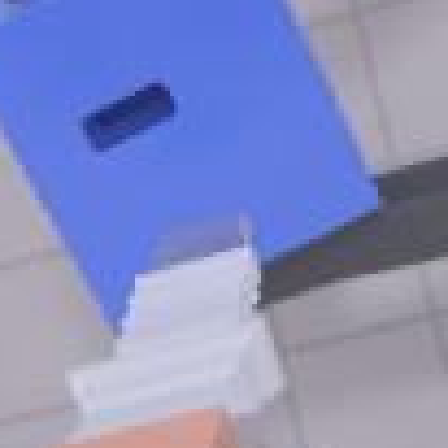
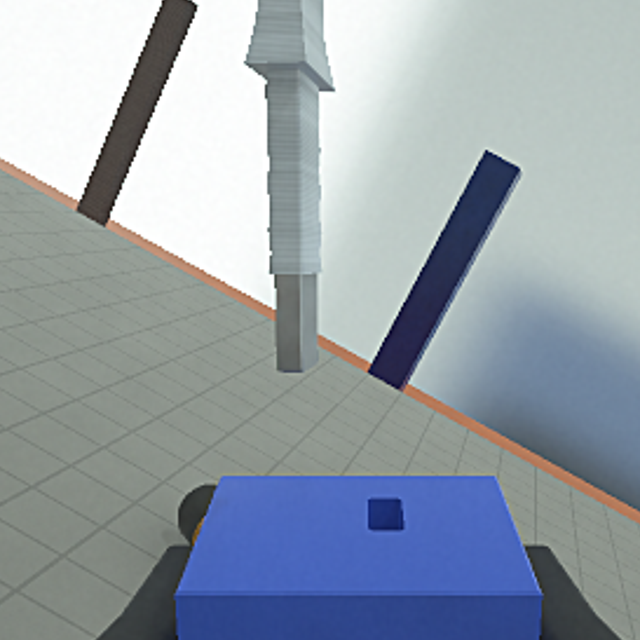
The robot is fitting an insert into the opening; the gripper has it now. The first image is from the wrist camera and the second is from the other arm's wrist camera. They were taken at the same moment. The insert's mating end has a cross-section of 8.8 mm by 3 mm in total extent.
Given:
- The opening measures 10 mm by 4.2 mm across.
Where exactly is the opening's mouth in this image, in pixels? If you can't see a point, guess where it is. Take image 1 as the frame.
(129, 116)
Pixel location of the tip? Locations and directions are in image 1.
(207, 236)
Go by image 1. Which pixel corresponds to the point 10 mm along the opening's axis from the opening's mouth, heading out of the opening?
(128, 142)
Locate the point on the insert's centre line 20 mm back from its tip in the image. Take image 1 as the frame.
(187, 324)
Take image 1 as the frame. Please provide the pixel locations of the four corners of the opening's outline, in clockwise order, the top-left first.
(77, 121), (161, 78), (180, 112), (96, 155)
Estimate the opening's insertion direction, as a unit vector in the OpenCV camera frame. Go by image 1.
[-0.01, -0.34, 0.94]
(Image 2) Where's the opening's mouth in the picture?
(385, 513)
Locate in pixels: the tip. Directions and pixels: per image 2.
(298, 367)
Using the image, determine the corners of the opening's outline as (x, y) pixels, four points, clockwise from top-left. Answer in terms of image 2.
(367, 498), (401, 498), (405, 531), (368, 531)
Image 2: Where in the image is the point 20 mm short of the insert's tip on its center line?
(295, 179)
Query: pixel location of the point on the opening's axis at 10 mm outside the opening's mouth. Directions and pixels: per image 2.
(386, 434)
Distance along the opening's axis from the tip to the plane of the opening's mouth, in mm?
19 mm
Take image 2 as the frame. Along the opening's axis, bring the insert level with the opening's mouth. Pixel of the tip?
(301, 526)
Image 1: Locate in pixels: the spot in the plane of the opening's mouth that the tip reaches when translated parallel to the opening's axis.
(201, 180)
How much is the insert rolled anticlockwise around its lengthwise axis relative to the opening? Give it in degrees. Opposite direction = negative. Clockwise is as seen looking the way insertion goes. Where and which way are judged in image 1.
-8
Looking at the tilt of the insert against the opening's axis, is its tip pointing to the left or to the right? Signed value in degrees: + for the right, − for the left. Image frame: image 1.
7
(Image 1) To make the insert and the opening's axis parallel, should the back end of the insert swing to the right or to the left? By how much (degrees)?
7 deg right
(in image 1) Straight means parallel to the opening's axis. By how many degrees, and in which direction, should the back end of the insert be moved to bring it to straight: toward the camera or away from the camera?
4°, toward the camera
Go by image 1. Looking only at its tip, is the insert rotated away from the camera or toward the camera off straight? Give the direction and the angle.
Toward the camera, 4°
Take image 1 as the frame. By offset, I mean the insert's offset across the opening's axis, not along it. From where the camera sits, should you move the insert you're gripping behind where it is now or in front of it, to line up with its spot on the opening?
In front
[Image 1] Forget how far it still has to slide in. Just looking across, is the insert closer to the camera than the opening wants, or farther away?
farther away
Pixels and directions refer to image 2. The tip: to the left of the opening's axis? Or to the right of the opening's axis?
Left
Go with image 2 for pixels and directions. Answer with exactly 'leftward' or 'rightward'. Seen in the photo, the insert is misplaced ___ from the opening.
leftward
